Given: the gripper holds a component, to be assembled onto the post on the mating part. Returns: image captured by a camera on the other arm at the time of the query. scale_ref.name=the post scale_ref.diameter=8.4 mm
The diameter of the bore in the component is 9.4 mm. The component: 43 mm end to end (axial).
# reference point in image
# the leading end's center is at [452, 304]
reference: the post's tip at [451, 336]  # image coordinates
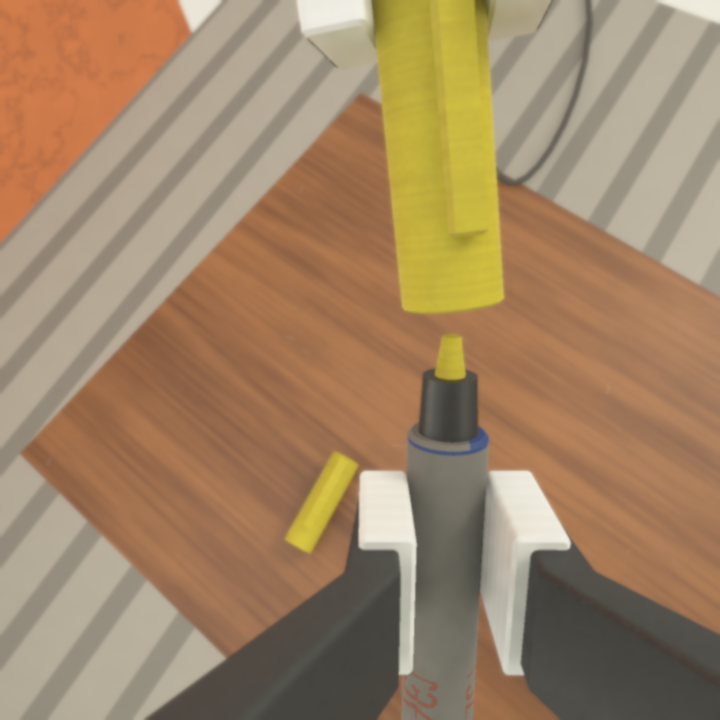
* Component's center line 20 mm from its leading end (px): [439, 137]
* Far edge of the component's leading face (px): [452, 296]
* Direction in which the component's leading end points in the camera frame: [0.12, 0.97, 0.23]
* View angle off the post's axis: 77°
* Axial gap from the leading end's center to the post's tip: 5.1 mm
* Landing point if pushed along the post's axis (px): [450, 343]
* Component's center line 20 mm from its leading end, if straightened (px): [459, 135]
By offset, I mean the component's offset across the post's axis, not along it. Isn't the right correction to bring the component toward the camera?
No
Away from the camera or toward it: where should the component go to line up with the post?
Away from it
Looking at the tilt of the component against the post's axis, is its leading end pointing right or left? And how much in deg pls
7° right
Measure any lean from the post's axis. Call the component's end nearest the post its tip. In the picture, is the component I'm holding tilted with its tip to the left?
No
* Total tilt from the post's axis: 7°
